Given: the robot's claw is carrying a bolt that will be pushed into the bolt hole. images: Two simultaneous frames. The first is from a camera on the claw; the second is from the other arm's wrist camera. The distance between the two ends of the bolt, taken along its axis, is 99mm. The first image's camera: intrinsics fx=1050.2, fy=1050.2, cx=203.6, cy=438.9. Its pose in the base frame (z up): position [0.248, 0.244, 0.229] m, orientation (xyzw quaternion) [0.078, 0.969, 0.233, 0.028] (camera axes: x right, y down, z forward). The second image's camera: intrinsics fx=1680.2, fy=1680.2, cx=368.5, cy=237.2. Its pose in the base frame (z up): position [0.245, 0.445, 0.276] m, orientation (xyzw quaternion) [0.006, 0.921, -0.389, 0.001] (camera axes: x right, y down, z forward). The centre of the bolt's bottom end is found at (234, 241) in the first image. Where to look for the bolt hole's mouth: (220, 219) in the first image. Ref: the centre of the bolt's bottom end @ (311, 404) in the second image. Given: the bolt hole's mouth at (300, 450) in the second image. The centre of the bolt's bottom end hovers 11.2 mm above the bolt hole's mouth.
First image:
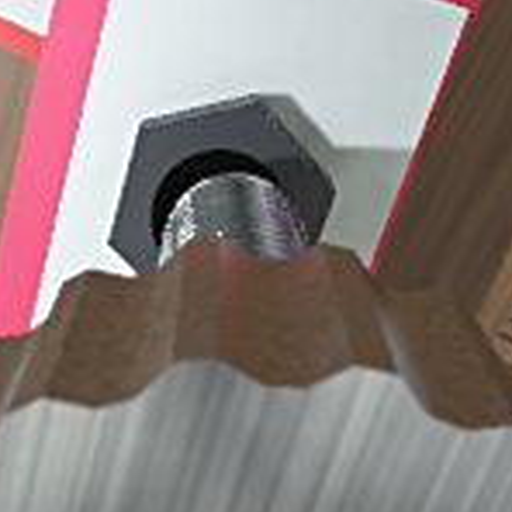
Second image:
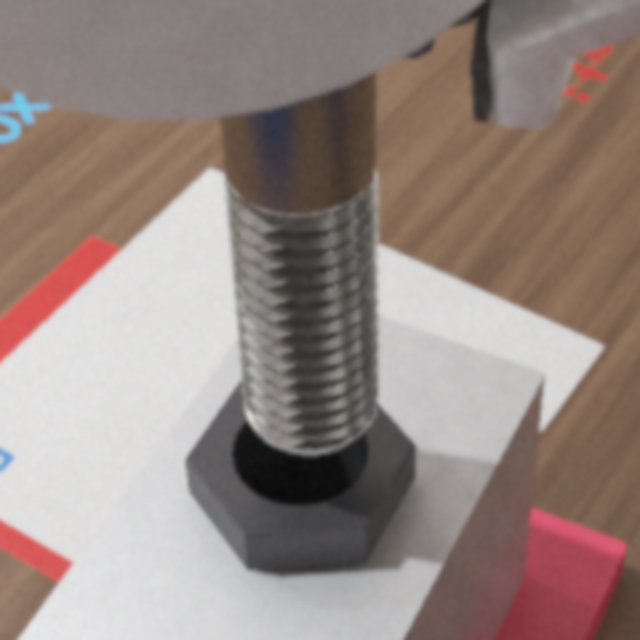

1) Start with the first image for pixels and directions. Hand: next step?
Shift the bolt 2 mm left. Then guide it straight in.
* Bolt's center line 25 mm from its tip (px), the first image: (236, 303)
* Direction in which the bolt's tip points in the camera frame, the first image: [0.02, -0.46, 0.89]
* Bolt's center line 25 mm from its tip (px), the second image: (306, 285)
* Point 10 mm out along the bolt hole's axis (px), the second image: (298, 407)
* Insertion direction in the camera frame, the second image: [0.01, 0.72, 0.70]
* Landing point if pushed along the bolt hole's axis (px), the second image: (314, 452)
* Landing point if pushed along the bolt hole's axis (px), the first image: (234, 220)
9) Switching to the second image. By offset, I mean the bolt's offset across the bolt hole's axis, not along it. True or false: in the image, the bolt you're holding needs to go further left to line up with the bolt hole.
True
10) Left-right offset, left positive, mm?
-2 mm
